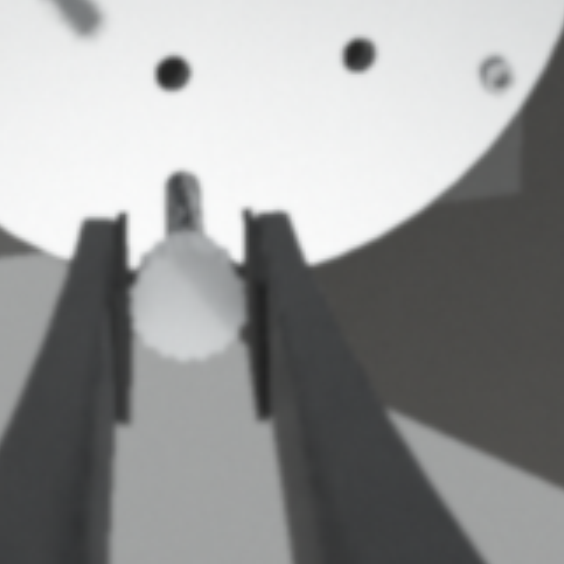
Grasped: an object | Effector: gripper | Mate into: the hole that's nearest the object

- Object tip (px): (182, 186)
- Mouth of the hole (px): (172, 73)
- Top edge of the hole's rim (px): (173, 54)
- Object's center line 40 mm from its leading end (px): (188, 297)
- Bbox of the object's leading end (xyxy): [163, 168, 201, 204]
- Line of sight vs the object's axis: 19.5 degrees
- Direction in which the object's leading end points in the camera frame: [0.01, -0.20, 0.98]
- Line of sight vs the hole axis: 20.8 degrees
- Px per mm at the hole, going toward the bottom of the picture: 5.8
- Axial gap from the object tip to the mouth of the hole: 27.1 mm
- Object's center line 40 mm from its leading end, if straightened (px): (266, 293)
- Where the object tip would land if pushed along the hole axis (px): (140, 133)
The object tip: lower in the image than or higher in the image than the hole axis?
Lower
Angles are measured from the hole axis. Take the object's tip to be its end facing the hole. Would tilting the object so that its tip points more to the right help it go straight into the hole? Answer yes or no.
no
